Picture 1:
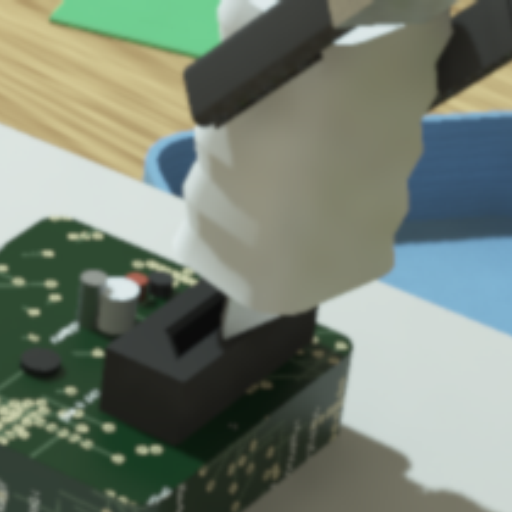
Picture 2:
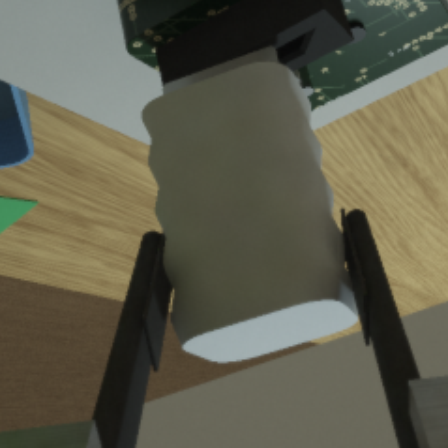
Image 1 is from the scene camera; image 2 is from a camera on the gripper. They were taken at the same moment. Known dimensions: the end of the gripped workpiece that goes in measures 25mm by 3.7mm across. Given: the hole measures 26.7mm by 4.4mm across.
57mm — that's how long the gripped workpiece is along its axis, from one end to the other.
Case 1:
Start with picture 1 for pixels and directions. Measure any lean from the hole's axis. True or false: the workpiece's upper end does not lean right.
false
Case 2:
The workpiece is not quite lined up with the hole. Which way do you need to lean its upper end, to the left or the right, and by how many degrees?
To the left, 3°
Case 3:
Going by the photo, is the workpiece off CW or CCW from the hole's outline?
It's off 12° CW.
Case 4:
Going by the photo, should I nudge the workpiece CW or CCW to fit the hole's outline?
Nudge it 12° CCW.
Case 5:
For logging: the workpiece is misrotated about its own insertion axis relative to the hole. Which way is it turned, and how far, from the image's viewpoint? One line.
clockwise 12 degrees
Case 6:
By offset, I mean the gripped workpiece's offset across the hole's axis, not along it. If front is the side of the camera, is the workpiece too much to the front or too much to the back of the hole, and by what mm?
Too much to the back, 1.9 mm.
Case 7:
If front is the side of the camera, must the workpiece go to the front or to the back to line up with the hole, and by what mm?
To the front, 1.9 mm.
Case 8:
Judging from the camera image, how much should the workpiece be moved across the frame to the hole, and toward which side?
8.3 mm toward the left
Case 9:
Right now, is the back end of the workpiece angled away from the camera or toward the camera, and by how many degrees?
Toward the camera, 2 degrees
